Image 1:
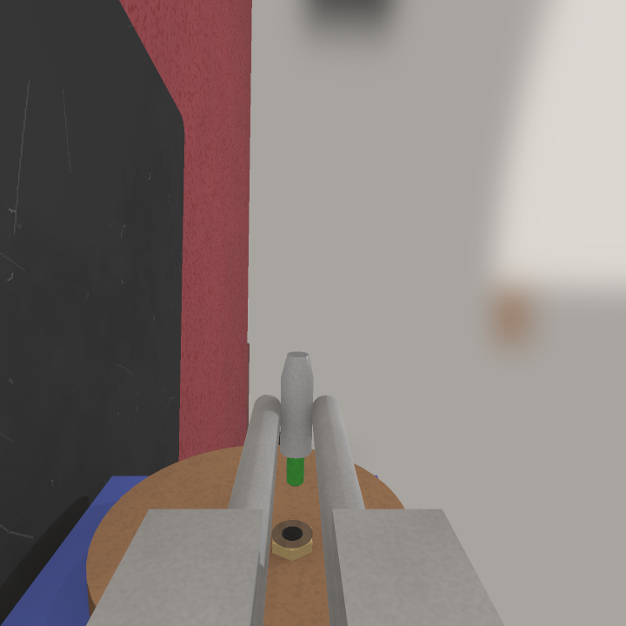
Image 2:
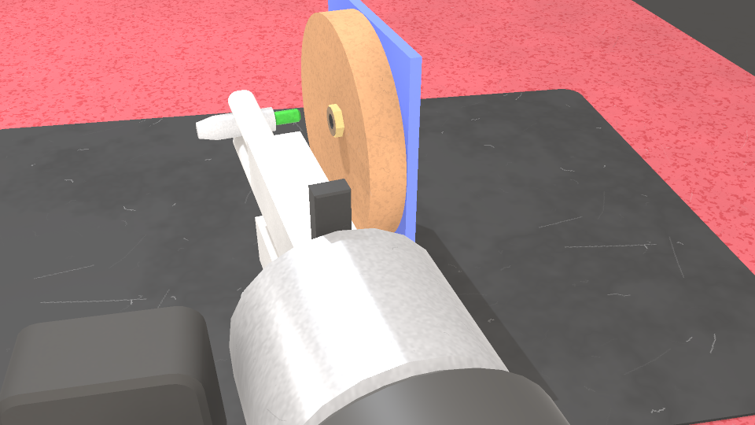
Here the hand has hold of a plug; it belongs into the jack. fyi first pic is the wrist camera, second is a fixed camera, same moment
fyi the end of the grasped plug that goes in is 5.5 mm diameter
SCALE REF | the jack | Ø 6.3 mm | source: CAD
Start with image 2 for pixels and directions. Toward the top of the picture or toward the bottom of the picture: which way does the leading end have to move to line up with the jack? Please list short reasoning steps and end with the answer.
Leading end at (299, 114), jack at (331, 121)
Gap along the axis ≈ 10.9 mm
Pushed straight in, it lands at (324, 110)
Its miss has a component of 11.4 px toward the top of the picture
Scale that way ≈ 2.46 px/mm
Offset = 11.4 / 2.46 = 4.6 mm
Final answer: Down

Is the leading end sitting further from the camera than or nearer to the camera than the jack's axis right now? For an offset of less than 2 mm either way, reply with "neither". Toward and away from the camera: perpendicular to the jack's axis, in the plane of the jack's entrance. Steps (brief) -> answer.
Image 2: leading end at (299, 114), jack at (331, 121)
Image 1: leading end at (295, 483), jack at (292, 533)
Let g be the gap along the axis, d the offset away from image 2's camera, and s the offset downward in image 2
s ≈ -4.6 mm
In image 2 it looks 12.4 mm out along the axis: 0.97 g + 0.25 d = 12.4
In image 1 it looks 0.6 mm across the axis (right is positive): -0.47 d - 0.88 s = 0.6
Solving: g = 10.9 mm, d = 7.3 mm
Final answer: Further
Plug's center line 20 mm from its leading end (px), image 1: (296, 422)
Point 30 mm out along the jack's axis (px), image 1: (294, 439)
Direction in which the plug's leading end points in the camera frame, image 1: [-0.03, 0.98, 0.18]
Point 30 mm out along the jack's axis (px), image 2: (258, 133)
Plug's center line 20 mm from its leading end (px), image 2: (251, 122)
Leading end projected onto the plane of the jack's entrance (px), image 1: (294, 514)
